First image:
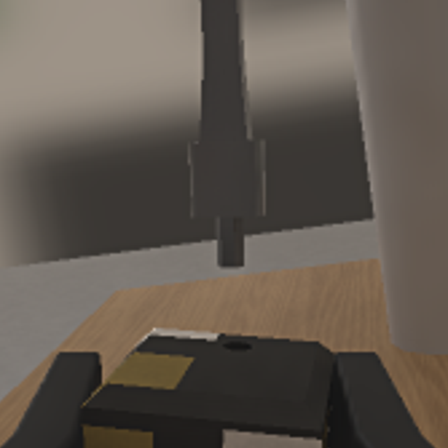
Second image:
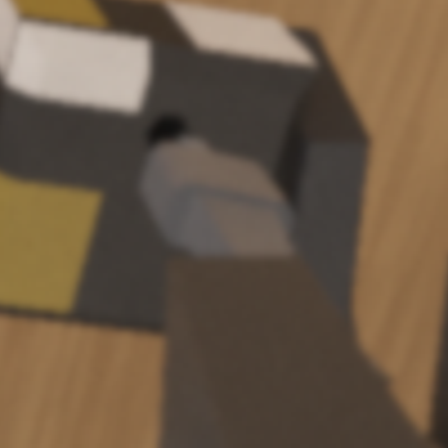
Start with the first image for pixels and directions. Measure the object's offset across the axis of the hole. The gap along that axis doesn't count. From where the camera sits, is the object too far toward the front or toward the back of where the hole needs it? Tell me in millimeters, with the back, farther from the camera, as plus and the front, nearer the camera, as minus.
+2.2 mm
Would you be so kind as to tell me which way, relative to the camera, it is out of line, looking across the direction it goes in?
Away from the camera
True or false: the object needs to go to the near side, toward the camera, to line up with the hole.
True
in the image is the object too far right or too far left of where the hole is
too far left
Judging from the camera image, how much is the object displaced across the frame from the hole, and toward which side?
1.3 mm toward the left
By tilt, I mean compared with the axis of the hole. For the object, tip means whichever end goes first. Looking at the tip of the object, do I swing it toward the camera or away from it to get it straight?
Away
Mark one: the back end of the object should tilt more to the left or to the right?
right
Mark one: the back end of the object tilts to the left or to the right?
left
